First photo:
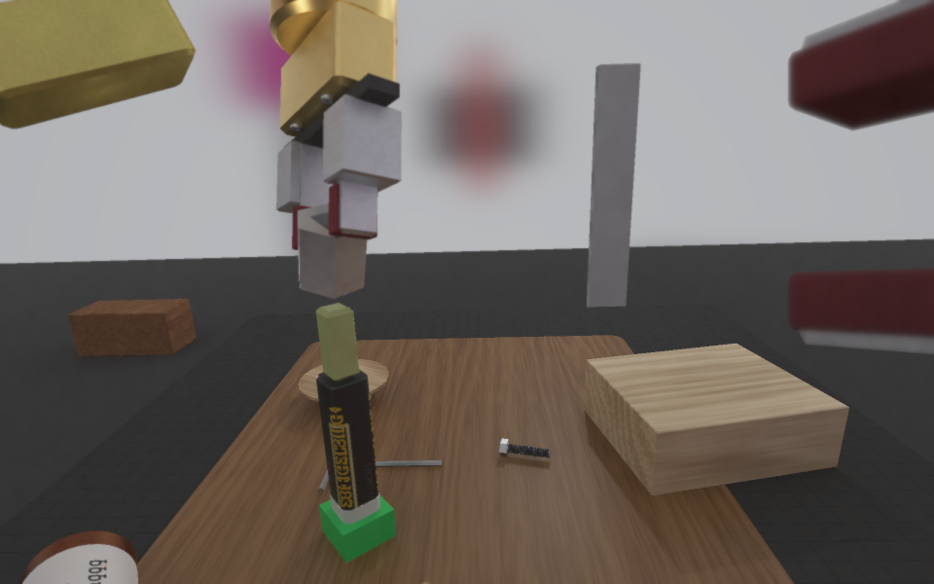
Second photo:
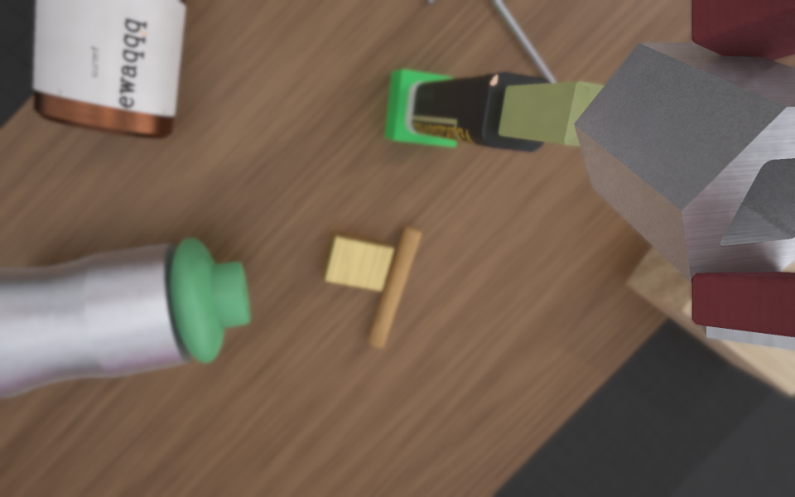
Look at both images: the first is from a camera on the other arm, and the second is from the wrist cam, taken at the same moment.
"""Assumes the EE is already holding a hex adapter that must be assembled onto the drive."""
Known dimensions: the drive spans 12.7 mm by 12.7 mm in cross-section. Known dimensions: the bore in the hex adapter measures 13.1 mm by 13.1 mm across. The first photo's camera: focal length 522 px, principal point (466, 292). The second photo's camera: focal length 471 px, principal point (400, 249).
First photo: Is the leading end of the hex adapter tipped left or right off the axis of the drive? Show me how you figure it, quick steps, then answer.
Leading end at (331, 278)
20 mm back along its center line: (332, 238)
If it were straight, that would be at (326, 233)
The difference has a component of 5.4 px right
At about 2.46 px/mm, that's 5.4 / 2.46 = 2.2 mm
Its tail end leans asin(2.2 / 20) = 6° that way, so its leading end points left
=> Left
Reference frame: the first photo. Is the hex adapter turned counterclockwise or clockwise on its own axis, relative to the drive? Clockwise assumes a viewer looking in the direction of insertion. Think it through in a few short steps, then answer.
Across its leading end, its midline runs from (302, 288) to (357, 269)
Matched to the drive, that would run from (299, 286) to (360, 272)
So it's rolled about 10° counterclockwise
=> Counterclockwise
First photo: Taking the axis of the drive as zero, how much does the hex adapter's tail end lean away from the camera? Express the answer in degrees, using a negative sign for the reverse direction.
-19
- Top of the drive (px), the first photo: (334, 307)
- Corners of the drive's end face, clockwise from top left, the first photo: (318, 307), (339, 301), (350, 307), (327, 312)
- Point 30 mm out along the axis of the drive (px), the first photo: (326, 240)
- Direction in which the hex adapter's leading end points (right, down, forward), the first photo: [-0.16, 0.82, 0.55]
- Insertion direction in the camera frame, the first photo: [0.03, 0.96, 0.29]
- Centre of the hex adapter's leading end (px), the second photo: (650, 119)
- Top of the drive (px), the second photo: (602, 117)
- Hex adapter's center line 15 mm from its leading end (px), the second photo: (709, 156)
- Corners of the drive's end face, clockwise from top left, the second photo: (586, 86), (629, 93), (616, 145), (575, 140)
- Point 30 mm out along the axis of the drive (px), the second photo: (738, 122)
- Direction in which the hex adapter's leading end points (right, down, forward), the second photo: [-0.20, -0.60, 0.78]
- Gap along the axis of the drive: 13.1 mm
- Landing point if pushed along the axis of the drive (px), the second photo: (601, 117)
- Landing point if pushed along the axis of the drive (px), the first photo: (334, 307)
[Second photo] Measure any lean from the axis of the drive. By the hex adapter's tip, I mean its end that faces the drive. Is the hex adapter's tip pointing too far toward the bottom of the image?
No
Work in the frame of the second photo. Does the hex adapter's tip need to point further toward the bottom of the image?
Yes
